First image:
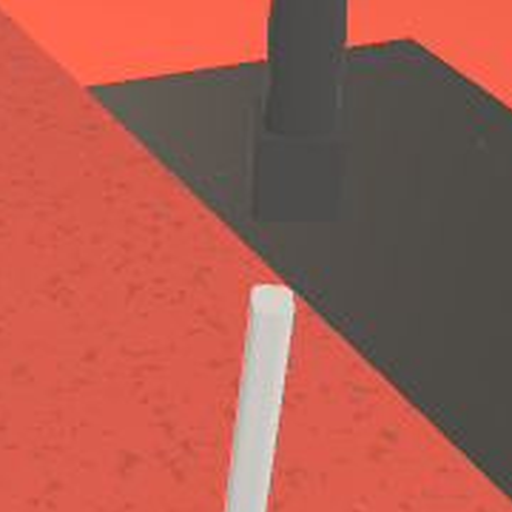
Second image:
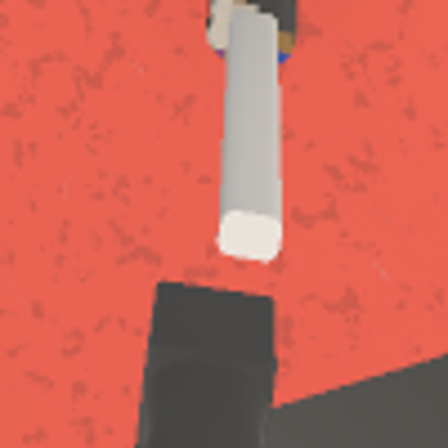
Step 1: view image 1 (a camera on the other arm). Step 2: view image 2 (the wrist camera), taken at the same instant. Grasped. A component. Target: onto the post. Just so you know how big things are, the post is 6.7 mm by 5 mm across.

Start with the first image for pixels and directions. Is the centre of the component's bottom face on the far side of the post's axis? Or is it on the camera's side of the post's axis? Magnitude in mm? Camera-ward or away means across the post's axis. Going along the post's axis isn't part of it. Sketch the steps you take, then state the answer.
The first image: leading end at (293, 196), post at (272, 299)
The second image: leading end at (209, 337), post at (250, 236)
Let g be the gap along the axis, d the offset away from the first image's camera, and s the offset to the right in the first image
s ≈ 0.8 mm
In the first image it looks 11.7 mm out along the axis: 0.86 g + 0.51 d = 11.7
In the second image it looks -3.9 mm across the axis (right is positive): 0.96 d - 0.26 s = -3.9
Solving: g = 15.9 mm, d = -3.8 mm
=> 3.8 mm to the camera's side
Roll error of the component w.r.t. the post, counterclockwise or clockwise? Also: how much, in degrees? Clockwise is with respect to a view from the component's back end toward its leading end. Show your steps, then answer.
Across its leading end, its midline runs from (249, 196) to (338, 196)
Matched to the post, that would run from (249, 196) to (338, 197)
So it's rolled about 1° counterclockwise
=> 1° counterclockwise
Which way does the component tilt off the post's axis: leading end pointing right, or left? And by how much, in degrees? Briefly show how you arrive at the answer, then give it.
Leading end at (293, 196)
20 mm back along its center line: (306, 26)
If it were straight, that would be at (316, 26)
The difference has a component of 9.8 px left
At about 9.56 px/mm, that's 9.8 / 9.56 = 1.0 mm
Its back end leans asin(1.0 / 20) = 3° that way, so its leading end points right
=> 3° right
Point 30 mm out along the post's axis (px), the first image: (304, 64)
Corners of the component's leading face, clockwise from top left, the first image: (246, 172), (333, 172), (343, 222), (251, 221)
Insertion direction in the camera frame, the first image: [-0.04, 0.79, 0.61]
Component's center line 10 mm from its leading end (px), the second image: (206, 412)
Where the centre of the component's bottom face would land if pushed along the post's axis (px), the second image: (214, 232)
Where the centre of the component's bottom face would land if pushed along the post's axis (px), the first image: (277, 316)
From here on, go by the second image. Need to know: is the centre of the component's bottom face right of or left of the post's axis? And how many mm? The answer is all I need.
3.9 mm left
